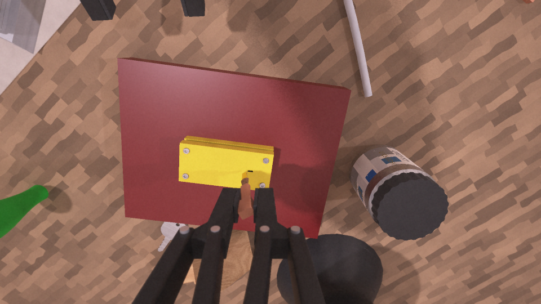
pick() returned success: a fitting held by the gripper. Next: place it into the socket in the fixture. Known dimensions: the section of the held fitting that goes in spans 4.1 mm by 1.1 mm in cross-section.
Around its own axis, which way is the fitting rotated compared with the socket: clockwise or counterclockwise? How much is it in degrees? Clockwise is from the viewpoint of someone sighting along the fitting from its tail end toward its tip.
Can't tell exactly from this view: somewhere between 16 deg counterclockwise and 66 deg counterclockwise. I'd look again from closer, or from another side.
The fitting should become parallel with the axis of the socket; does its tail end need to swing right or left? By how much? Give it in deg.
6 deg left
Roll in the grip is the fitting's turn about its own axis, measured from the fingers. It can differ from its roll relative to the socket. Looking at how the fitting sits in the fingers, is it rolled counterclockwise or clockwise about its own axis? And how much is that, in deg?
Unclear from this view: somewhere between 5 deg clockwise and 44 deg counterclockwise. A closer look or another angle would help.
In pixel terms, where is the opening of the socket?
[250, 171]
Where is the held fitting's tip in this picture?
[244, 173]
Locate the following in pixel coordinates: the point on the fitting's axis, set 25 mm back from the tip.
[245, 188]
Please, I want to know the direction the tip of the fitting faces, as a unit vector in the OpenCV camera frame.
[-0.11, -0.36, 0.93]
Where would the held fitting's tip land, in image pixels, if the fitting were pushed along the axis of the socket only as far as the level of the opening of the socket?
[244, 171]
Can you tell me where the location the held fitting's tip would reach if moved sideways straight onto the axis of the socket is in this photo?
[249, 173]
